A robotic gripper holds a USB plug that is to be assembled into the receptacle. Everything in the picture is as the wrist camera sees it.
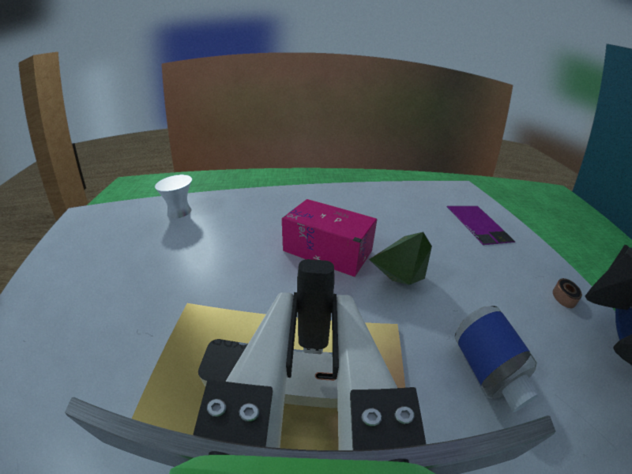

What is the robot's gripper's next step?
Shift the USB plug 6.3 mm right and 6.9 mm to the near side. Then slide it straight in.
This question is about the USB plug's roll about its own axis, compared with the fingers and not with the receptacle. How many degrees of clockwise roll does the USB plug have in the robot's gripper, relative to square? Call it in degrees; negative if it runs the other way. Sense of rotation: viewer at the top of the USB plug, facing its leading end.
3
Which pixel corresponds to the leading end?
[312, 351]
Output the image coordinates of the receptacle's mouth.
[326, 376]
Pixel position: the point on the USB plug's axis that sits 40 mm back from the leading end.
[315, 283]
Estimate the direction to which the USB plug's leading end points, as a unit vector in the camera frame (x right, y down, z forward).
[-0.03, 0.83, 0.55]
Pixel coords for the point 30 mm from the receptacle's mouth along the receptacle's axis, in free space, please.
[330, 335]
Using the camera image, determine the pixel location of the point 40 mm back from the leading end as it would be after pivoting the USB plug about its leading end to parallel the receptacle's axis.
[315, 283]
